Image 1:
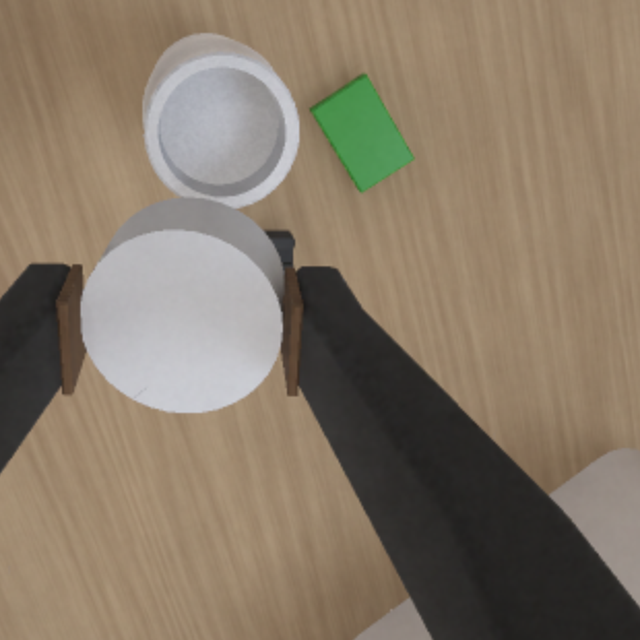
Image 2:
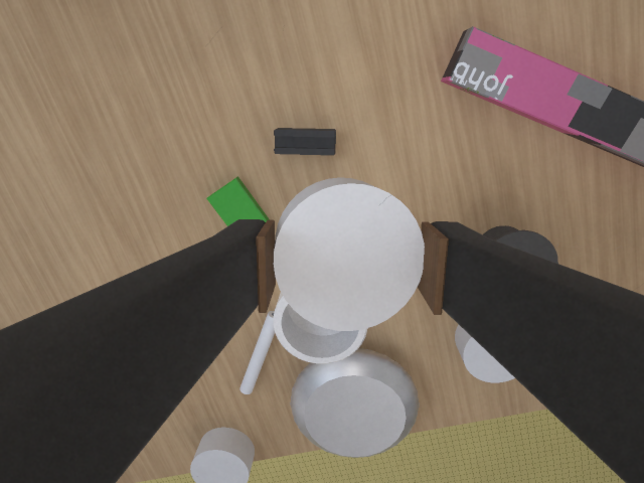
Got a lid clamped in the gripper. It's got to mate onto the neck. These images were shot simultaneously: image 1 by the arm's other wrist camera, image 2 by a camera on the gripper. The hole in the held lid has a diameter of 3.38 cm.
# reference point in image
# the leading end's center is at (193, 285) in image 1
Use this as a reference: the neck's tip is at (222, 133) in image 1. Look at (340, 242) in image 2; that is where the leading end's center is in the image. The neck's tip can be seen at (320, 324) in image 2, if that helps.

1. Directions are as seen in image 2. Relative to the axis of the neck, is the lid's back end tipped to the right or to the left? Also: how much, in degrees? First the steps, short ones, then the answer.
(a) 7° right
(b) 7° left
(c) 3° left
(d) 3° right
Leading end at (340, 242)
10 mm back along its center line: (344, 251)
If it were straight, that would be at (339, 255)
The difference has a component of 4.8 px to the right
At about 3.63 px/mm, that's 4.8 / 3.63 = 1.3 mm
Its back end leans asin(1.3 / 10) = 7° that way, so its leading end points to the left
=> a
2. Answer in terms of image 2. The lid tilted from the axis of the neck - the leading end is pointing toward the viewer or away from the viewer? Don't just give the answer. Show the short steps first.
Leading end at (340, 242)
10 mm back along its center line: (344, 251)
If it were straight, that would be at (339, 255)
The difference has a component of 4.1 px toward the viewer
At about 3.39 px/mm, that's 4.1 / 3.39 = 1.2 mm
Its back end leans asin(1.2 / 10) = 7° that way, so its leading end points away from the viewer
=> away
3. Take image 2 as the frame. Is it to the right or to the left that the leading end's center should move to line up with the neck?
left
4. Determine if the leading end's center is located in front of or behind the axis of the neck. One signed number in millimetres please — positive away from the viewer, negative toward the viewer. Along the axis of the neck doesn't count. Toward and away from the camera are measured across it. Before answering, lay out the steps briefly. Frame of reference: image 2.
Leading end at (340, 242), neck at (320, 324)
Gap along the axis ≈ 4.5 mm
Pushed straight on, it lands at (340, 237)
Its miss has a component of 88.1 px toward the viewer
Scale that way ≈ 2.82 px/mm
Offset = 88.1 / 2.82 = 31.2 mm
=> -31.2
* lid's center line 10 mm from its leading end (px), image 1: (186, 305)
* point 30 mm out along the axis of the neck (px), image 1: (231, 156)
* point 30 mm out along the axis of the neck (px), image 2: (314, 383)
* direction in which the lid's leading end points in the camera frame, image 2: [-0.09, -0.23, 0.97]
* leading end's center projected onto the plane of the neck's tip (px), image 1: (192, 279)
